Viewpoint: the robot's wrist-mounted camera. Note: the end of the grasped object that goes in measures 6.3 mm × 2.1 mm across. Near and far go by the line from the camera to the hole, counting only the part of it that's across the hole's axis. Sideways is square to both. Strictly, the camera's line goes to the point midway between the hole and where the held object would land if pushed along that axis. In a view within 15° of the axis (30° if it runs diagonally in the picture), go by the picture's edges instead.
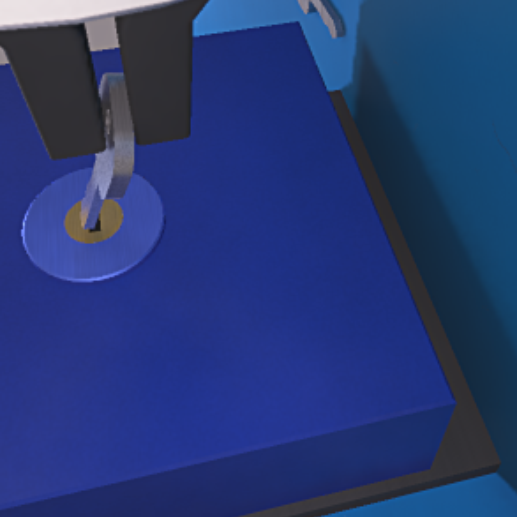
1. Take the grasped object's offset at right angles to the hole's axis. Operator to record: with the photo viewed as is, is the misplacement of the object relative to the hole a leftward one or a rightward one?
Leftward
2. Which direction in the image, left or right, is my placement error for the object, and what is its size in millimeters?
Left, 1.6 mm
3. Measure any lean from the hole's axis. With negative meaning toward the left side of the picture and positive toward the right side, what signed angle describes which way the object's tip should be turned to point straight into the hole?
+12°
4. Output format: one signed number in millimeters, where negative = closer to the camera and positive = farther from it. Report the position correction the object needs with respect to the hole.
1.8
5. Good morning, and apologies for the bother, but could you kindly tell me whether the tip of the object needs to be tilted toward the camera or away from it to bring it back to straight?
Toward
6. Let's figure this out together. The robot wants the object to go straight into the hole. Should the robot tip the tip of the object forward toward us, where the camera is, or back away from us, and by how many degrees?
Forward toward us, 19 degrees.
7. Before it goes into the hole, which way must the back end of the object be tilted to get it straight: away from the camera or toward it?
The back end must be tilted 19° away from the camera.
